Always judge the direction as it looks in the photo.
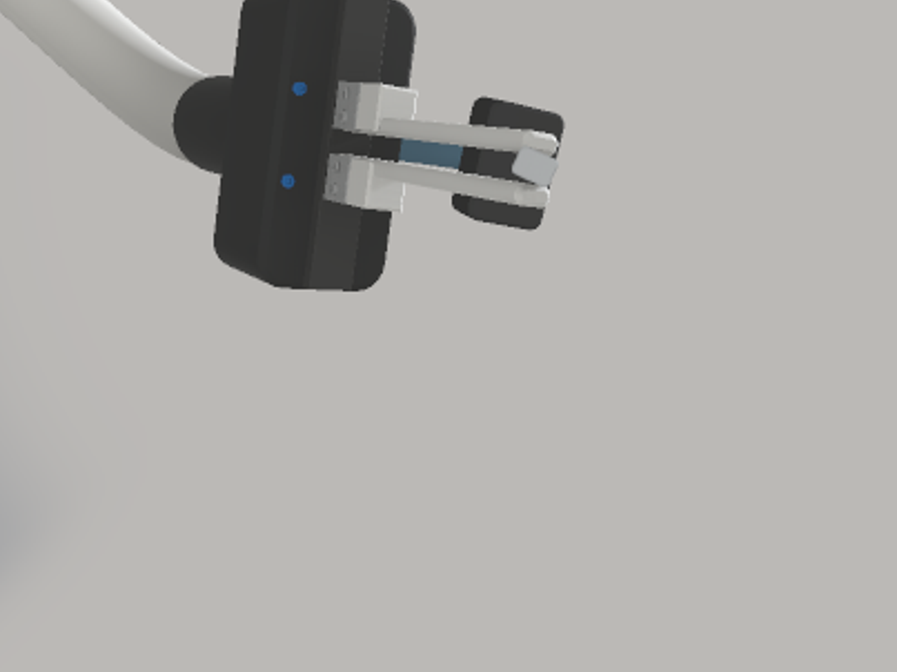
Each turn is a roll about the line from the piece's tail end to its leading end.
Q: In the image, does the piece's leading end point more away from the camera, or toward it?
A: Toward
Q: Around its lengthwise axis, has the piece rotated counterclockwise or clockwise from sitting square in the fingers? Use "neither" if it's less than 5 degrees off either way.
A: Clockwise
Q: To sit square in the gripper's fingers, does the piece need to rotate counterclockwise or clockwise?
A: Counterclockwise
